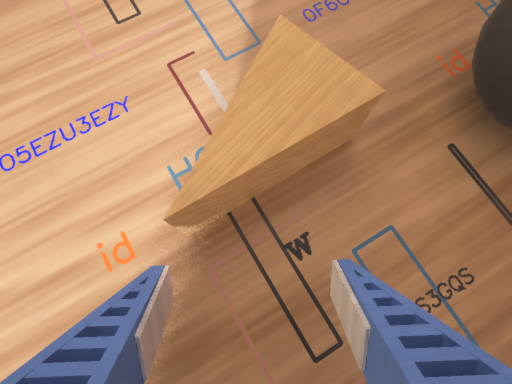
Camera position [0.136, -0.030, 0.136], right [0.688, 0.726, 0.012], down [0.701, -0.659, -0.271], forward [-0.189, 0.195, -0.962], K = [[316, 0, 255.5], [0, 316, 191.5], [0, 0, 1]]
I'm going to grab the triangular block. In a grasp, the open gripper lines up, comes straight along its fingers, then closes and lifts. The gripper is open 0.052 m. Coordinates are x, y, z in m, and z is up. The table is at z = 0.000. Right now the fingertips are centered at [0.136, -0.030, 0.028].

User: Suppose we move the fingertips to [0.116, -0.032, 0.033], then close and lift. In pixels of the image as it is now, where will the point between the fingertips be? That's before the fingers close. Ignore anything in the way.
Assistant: [204, 237]

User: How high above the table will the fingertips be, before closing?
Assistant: 0.033 m

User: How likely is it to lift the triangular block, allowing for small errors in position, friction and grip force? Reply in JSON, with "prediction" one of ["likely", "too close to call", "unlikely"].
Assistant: {"prediction": "unlikely"}
